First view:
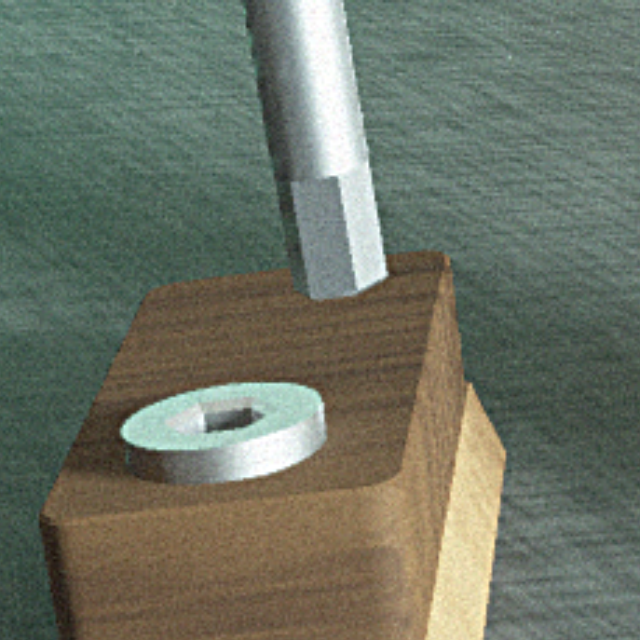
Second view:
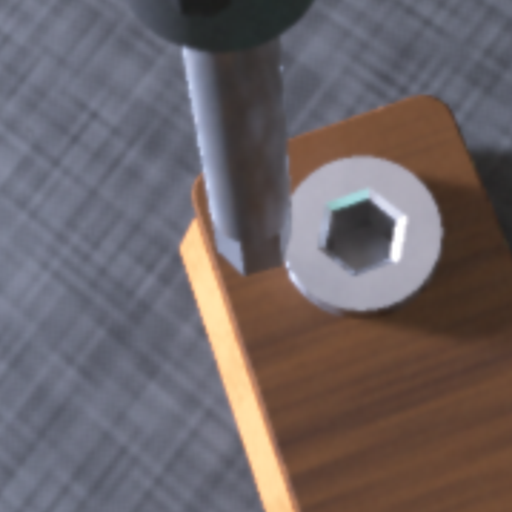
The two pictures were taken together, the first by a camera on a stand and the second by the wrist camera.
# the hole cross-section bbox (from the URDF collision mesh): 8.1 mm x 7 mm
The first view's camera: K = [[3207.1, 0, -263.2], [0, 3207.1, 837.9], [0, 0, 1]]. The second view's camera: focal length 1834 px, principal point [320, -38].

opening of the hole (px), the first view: [220, 415]
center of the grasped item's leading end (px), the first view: [341, 287]
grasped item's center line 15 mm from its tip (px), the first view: [310, 105]
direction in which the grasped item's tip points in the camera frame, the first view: [0.24, 0.89, 0.38]
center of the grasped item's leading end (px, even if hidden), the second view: [255, 241]
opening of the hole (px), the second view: [361, 231]
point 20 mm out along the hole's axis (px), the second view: [355, 160]
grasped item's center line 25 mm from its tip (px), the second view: [243, 141]
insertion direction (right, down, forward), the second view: [0.05, 0.46, 0.89]
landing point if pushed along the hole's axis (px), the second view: [262, 271]
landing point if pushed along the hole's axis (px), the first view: [355, 397]
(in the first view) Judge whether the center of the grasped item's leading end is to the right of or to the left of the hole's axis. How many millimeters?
11 mm right
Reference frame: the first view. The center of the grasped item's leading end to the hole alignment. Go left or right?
left
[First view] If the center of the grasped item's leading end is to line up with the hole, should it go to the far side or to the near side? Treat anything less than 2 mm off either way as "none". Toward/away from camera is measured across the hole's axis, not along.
none
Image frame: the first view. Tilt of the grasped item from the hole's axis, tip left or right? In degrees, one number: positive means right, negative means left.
2
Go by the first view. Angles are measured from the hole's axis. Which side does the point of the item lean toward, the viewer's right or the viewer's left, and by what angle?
The viewer's right, 2°
